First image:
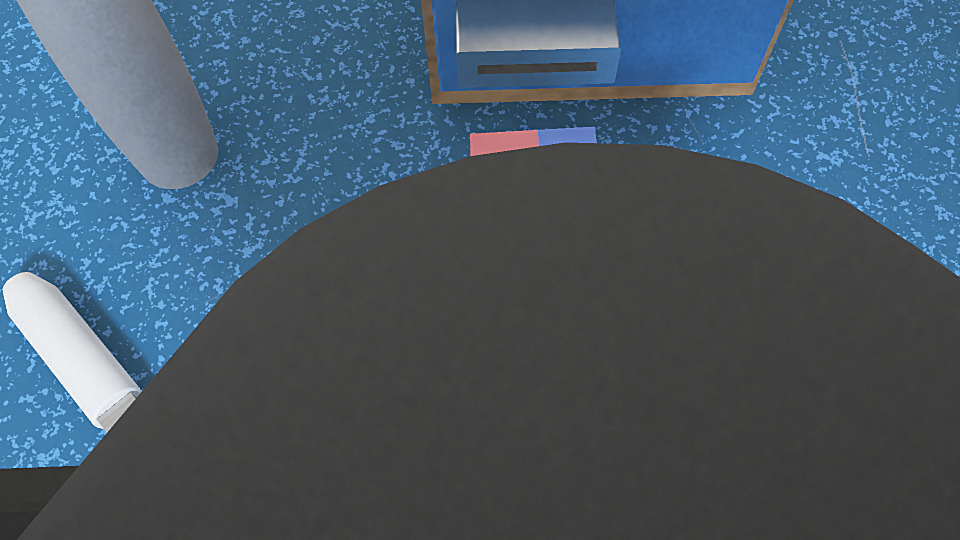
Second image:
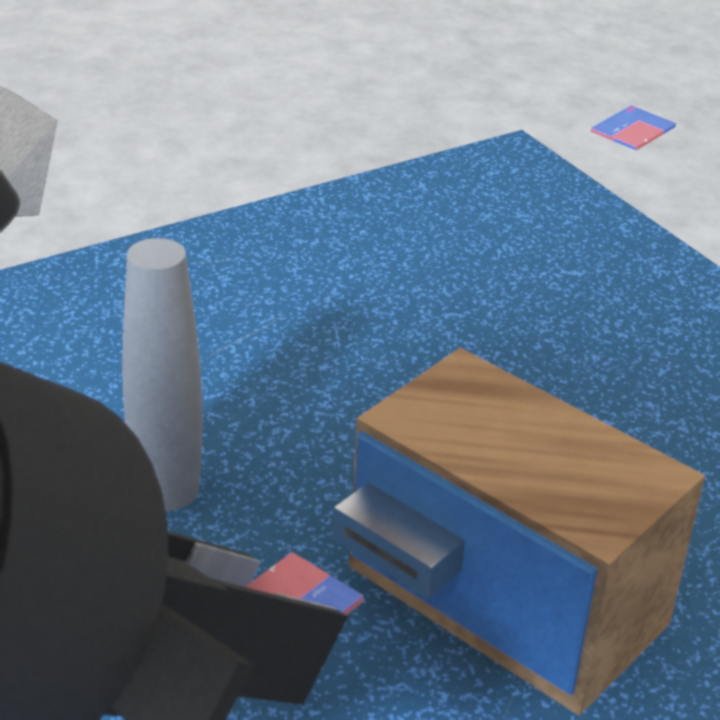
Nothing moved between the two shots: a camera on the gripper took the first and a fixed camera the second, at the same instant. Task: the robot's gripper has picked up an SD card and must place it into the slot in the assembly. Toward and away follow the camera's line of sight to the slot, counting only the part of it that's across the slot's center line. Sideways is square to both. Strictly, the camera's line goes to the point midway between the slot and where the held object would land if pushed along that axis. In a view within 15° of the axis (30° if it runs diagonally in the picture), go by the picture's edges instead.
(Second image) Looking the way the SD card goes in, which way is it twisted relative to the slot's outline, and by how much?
Counterclockwise, 3°
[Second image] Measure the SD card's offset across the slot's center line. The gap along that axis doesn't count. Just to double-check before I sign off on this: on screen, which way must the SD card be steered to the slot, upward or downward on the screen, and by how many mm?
Downward, 3.4 mm
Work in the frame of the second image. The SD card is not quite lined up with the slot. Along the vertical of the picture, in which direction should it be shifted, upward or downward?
Downward
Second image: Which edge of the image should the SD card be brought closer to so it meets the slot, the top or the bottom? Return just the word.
bottom
